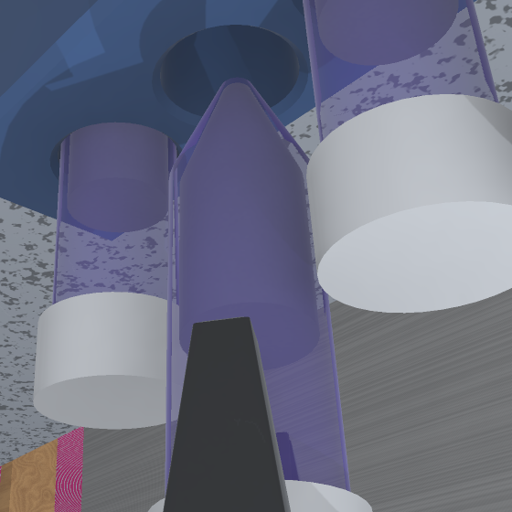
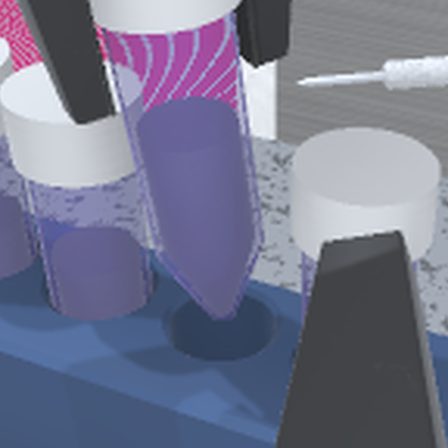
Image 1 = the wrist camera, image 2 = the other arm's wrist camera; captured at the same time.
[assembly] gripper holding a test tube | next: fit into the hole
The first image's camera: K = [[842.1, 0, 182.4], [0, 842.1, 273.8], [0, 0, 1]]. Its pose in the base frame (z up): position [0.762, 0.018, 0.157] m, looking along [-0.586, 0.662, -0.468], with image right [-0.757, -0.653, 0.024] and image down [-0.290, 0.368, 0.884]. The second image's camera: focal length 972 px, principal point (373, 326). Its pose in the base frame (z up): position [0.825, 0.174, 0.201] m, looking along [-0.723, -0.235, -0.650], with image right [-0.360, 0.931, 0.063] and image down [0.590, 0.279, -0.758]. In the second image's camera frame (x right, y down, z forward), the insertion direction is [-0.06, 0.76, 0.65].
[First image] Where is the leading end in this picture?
(236, 89)
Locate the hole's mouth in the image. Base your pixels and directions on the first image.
(229, 81)
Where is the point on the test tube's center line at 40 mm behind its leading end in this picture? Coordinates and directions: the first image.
(246, 293)
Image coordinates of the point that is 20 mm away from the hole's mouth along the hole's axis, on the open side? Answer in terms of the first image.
(236, 181)
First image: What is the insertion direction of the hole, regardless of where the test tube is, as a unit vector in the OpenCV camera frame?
[-0.02, -0.88, 0.47]
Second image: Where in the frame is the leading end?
(222, 312)
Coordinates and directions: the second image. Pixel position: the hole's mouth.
(222, 320)
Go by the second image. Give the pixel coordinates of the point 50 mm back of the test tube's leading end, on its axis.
(185, 110)
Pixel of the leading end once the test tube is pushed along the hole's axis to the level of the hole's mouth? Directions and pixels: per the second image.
(223, 317)
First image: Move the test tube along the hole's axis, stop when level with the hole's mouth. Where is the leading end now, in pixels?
(236, 82)
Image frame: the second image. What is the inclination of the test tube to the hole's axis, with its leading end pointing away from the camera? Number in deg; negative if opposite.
+3
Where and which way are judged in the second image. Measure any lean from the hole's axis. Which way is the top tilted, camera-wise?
Toward the camera.
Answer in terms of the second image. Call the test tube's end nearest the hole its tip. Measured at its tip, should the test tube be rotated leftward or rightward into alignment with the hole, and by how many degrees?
Leftward, 6°
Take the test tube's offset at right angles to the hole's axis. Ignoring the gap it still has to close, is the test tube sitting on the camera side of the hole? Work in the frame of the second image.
No
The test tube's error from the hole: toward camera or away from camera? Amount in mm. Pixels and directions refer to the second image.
Away from camera, 1.1 mm.
